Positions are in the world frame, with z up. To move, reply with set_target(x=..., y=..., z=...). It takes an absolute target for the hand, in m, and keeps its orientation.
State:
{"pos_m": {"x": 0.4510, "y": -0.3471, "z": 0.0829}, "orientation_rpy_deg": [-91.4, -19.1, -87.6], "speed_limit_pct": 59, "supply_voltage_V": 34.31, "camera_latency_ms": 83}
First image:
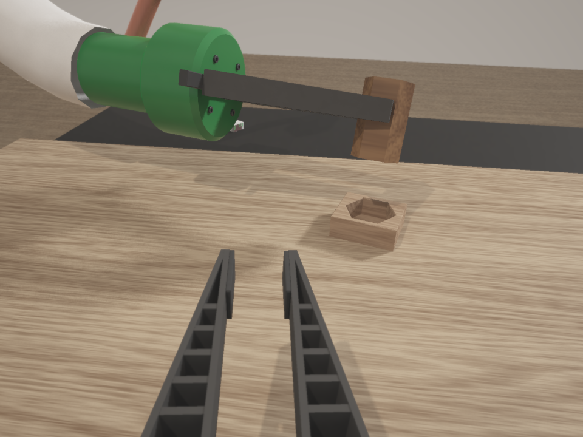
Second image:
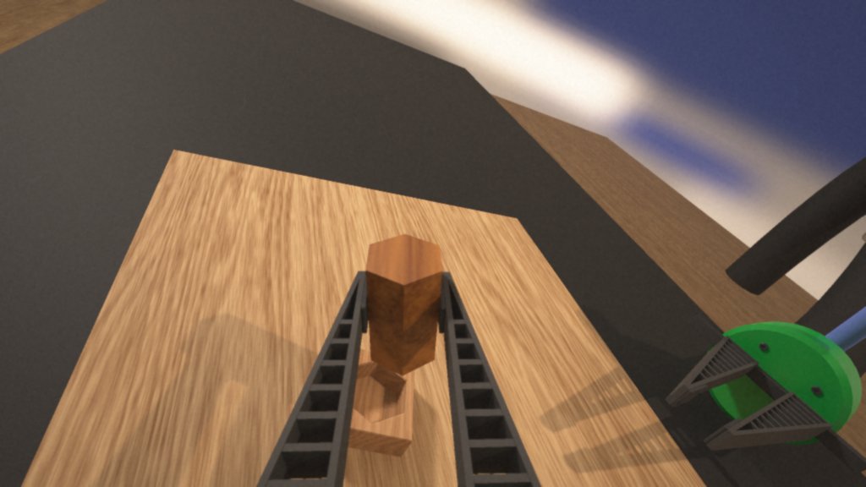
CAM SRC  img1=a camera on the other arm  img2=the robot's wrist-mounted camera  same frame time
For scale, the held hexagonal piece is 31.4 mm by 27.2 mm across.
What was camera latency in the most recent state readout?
83 ms
